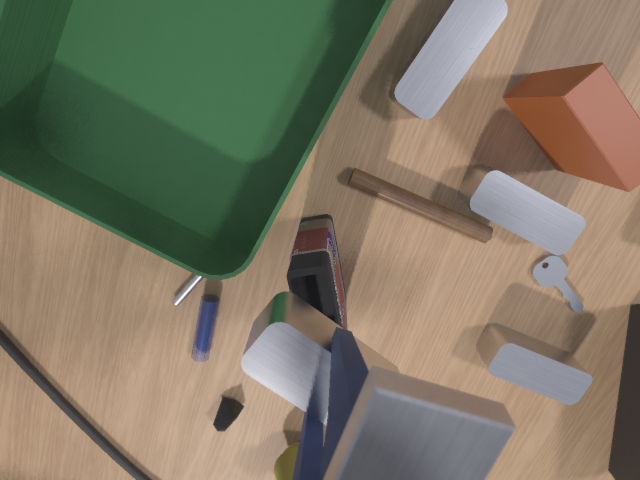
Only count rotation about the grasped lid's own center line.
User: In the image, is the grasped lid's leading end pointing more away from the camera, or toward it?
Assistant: away

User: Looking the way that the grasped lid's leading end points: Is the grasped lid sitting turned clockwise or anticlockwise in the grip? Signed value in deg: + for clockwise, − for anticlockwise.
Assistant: 20
